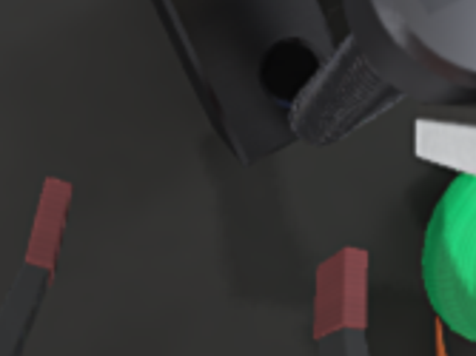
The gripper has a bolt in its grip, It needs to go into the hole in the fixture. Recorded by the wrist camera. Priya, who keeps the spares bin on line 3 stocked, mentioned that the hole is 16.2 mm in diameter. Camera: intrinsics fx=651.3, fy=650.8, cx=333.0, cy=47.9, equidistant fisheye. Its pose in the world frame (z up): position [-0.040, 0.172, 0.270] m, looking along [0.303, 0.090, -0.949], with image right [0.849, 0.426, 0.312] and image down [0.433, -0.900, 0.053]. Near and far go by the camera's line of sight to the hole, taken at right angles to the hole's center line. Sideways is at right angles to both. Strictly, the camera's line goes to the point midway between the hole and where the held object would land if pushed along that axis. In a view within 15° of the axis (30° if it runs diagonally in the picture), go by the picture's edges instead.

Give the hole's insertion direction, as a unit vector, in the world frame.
[0.00, 0.00, -1.00]

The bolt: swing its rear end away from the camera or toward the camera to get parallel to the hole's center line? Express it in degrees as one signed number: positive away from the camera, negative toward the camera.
+12

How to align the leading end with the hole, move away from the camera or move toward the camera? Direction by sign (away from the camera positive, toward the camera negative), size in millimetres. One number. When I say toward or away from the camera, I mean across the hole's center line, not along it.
-10

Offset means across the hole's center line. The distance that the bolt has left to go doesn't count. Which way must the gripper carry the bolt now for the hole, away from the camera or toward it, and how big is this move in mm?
Toward the camera, 10 mm.

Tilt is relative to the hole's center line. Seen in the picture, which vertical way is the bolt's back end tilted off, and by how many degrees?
Up, 16°

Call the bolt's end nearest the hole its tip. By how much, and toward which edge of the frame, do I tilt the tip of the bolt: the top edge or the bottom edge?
16° toward the top edge

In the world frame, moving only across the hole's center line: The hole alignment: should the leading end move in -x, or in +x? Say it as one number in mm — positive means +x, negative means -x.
-10

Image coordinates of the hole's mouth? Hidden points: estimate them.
(293, 72)

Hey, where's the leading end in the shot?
(317, 117)

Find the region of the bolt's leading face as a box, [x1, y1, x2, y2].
[291, 91, 343, 144]

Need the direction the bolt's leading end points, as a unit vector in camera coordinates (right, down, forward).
[-0.23, 0.29, 0.93]

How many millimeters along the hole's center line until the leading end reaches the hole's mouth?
Can't tell exactly at this size: roughly 0 to 18 mm. A closer look would settle it.

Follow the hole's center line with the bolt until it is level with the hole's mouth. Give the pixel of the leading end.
(312, 114)
